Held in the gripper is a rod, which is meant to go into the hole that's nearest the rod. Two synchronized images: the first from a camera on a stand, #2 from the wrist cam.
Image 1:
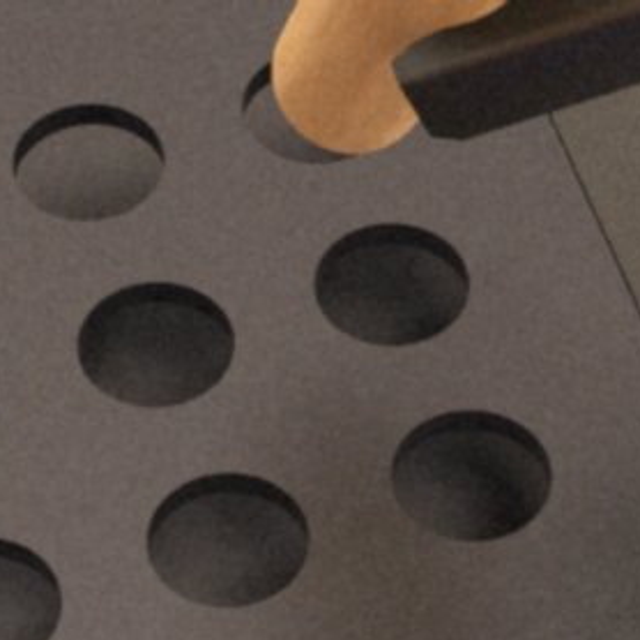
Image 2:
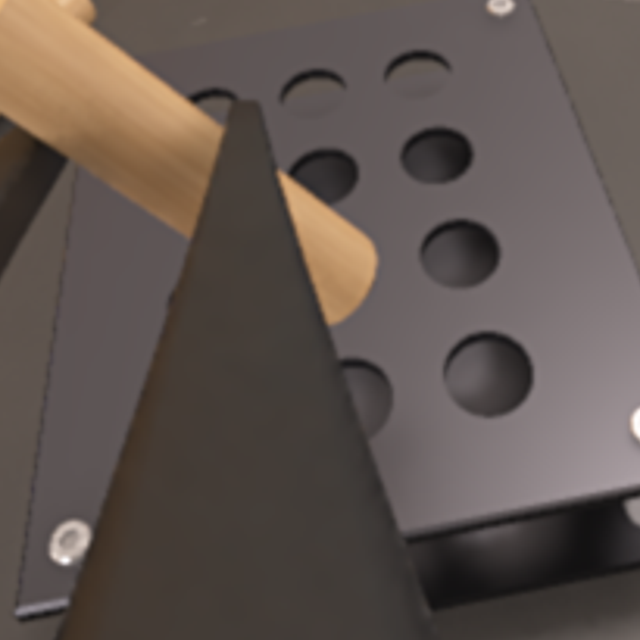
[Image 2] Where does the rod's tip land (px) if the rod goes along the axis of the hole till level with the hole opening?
(362, 378)

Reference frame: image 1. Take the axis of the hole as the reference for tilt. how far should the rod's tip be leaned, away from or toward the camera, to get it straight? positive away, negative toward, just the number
-29.9°

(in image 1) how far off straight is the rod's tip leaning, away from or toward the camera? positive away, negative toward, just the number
+29.9°

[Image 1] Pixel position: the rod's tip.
(352, 73)

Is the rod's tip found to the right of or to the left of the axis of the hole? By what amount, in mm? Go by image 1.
Left, 2.7 mm

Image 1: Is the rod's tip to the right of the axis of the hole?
No

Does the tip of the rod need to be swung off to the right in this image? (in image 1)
Yes.

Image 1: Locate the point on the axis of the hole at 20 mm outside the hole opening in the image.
(395, 82)

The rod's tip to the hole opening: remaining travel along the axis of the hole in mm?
19.6 mm

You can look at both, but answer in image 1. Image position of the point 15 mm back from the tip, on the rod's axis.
(386, 20)

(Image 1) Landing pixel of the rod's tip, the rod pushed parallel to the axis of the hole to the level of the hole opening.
(351, 269)

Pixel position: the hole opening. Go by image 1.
(391, 283)

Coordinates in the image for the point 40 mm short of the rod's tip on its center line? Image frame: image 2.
(56, 75)

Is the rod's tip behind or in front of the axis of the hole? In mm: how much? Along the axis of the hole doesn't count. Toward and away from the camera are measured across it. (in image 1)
Behind, 1.2 mm

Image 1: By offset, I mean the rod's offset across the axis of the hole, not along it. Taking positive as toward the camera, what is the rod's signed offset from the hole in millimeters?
-1.2 mm

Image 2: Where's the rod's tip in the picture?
(338, 277)

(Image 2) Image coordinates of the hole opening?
(348, 400)

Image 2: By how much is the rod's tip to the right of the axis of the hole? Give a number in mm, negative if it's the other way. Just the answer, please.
+2.2
